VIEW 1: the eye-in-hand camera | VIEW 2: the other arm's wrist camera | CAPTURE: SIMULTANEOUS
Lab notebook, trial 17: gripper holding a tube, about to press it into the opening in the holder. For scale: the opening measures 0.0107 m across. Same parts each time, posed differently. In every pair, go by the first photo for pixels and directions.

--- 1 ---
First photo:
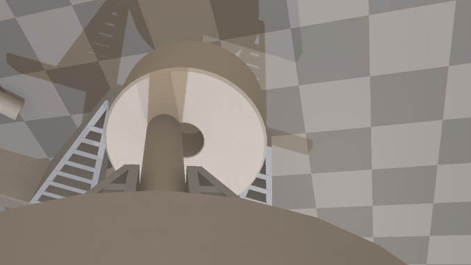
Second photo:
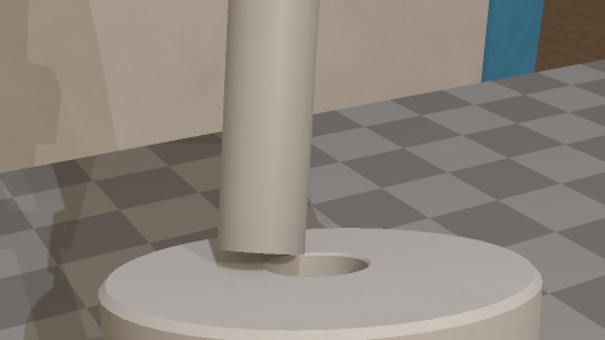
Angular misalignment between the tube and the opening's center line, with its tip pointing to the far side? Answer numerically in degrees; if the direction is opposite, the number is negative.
10
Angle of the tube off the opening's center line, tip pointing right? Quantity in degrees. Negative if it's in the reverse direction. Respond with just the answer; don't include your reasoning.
-6
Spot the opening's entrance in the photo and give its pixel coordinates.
[183, 140]
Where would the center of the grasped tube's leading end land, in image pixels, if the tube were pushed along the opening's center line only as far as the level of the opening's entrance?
[164, 128]

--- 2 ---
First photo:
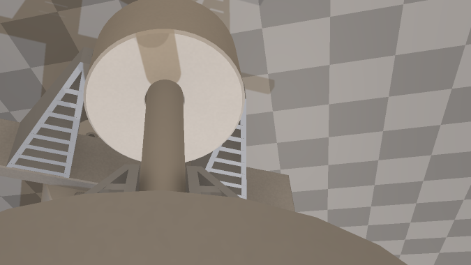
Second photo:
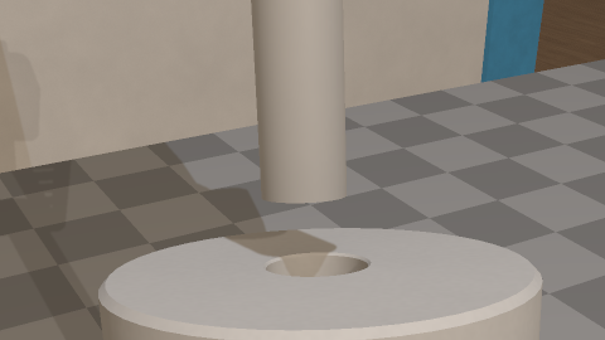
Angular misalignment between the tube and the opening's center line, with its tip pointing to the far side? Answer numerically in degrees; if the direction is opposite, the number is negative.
0
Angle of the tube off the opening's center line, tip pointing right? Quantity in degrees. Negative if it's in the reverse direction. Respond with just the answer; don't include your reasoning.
0
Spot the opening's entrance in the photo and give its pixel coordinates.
[164, 100]
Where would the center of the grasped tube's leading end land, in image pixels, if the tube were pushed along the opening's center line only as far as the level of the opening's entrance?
[165, 82]
